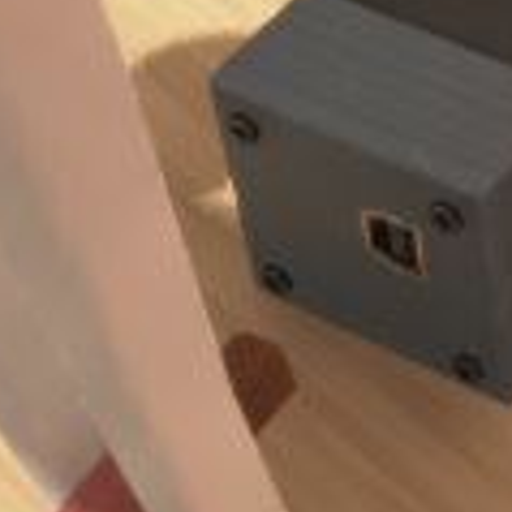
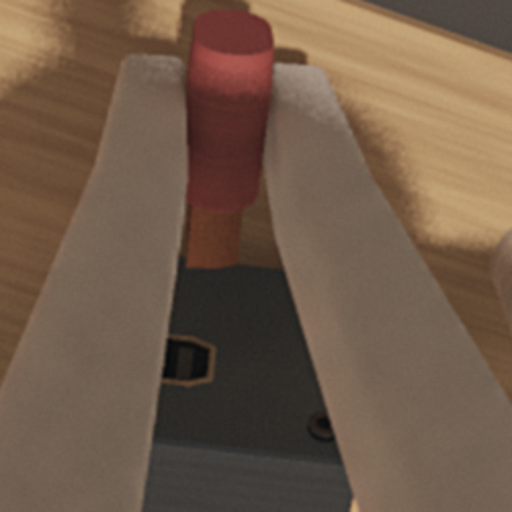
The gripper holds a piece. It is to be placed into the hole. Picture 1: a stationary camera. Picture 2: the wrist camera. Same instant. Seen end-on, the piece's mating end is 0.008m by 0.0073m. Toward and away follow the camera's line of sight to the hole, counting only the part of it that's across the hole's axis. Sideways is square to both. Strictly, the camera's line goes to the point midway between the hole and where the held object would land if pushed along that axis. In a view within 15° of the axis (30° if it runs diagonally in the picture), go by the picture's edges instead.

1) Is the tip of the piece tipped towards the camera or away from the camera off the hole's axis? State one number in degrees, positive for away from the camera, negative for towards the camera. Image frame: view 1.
-3.5
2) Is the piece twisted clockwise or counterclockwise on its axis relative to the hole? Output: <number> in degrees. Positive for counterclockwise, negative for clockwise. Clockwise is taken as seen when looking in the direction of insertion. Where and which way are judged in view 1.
+5.7
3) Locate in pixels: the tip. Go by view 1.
(266, 355)
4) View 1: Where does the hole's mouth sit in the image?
(393, 242)
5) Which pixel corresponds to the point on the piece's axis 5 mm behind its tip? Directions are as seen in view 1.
(241, 385)
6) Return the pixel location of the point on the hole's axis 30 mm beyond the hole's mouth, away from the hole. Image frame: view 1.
(244, 401)
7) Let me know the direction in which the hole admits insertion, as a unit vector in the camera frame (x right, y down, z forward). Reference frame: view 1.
[0.52, -0.62, 0.59]
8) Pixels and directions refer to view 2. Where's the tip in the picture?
(210, 252)
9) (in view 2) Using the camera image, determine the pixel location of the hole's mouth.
(185, 360)
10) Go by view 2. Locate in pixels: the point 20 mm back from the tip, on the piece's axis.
(223, 135)
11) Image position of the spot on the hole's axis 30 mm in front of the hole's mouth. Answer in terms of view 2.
(200, 212)
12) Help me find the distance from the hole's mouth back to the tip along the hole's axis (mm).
23.0
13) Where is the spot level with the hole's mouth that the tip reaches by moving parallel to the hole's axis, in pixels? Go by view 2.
(198, 362)
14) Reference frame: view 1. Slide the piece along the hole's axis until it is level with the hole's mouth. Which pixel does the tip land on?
(379, 235)
